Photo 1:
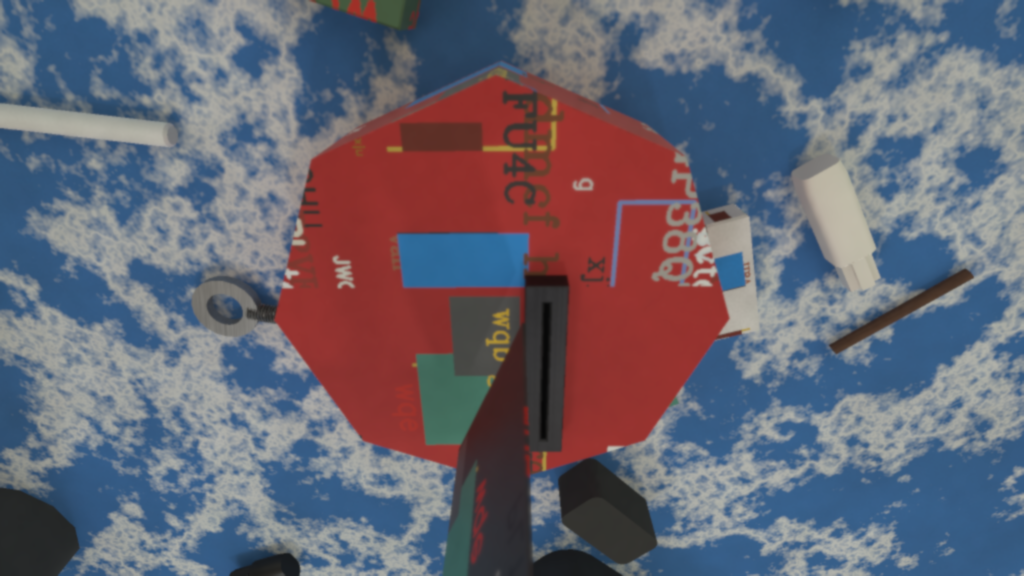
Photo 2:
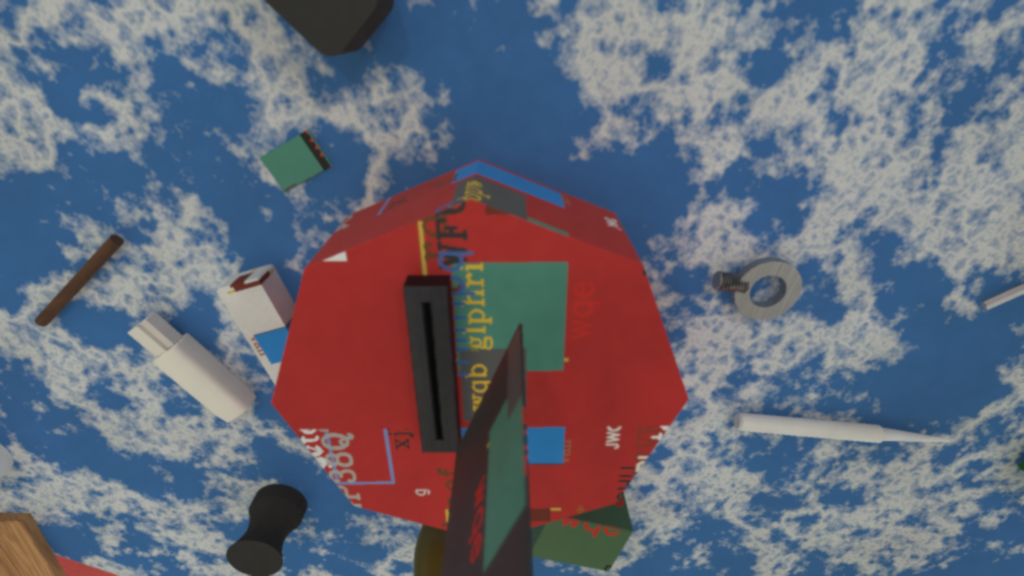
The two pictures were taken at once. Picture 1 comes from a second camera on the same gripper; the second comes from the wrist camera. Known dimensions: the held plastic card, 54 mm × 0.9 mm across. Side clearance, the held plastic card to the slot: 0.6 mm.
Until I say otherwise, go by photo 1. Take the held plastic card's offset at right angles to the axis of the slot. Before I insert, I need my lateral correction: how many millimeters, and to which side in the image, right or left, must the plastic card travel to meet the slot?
18 mm, right
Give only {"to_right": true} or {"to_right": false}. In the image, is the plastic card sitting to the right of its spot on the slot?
{"to_right": false}
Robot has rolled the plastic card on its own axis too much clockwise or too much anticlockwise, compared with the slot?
clockwise
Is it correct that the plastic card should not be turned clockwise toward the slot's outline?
Yes
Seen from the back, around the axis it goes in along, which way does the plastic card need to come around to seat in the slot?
Counterclockwise
